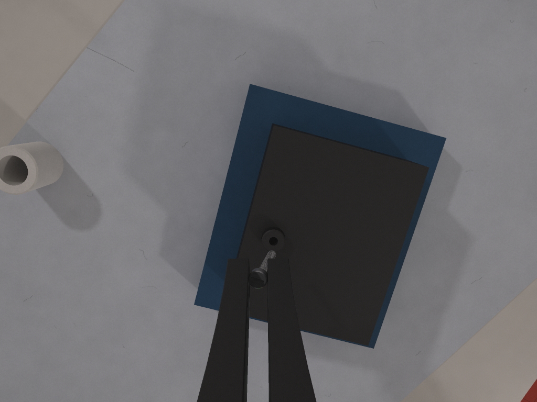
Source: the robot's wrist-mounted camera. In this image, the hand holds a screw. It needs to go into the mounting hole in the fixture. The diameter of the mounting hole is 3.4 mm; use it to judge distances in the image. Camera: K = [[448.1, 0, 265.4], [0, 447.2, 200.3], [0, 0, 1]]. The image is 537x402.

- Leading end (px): [272, 254]
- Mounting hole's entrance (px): [273, 241]
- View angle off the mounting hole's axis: 16.7°
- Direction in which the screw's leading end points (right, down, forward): [0.19, -0.19, 0.96]
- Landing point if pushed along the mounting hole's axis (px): [271, 242]
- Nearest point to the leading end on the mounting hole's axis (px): [274, 253]

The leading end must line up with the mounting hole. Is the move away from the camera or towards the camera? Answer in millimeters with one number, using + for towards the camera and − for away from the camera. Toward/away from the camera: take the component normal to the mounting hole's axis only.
0.3

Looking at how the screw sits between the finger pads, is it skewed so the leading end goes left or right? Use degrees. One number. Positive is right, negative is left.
11.2

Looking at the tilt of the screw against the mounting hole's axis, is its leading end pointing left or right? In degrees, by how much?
11.2° right

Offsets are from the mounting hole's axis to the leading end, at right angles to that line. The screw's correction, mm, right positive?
0.9 mm

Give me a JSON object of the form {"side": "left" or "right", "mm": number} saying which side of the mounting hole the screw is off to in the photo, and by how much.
{"side": "left", "mm": 0.9}

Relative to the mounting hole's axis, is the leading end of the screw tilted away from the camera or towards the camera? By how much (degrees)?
1.0° away
